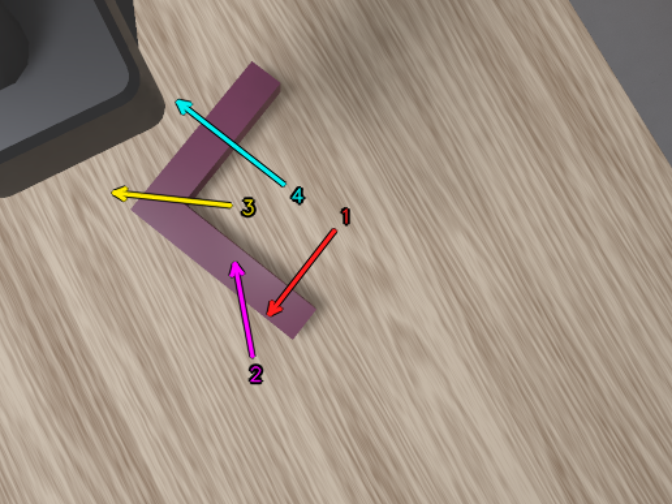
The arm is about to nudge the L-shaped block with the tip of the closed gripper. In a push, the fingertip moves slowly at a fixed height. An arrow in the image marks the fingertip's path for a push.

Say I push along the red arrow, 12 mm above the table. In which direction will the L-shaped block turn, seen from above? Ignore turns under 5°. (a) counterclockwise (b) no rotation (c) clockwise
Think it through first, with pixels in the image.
The push goes from [334, 230] to [269, 313].
In the image, it goes mostly down.
The center of mass is at [222, 204].
The push's line passes right of the center of mass.
Pushing down, right of the center of mass, turns it clockwise.
Answer: c
